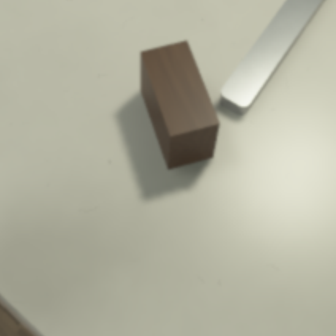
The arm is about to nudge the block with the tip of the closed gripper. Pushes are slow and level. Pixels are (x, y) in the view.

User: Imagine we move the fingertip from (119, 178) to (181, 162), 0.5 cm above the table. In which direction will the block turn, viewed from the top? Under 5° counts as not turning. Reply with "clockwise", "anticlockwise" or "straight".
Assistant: anticlockwise
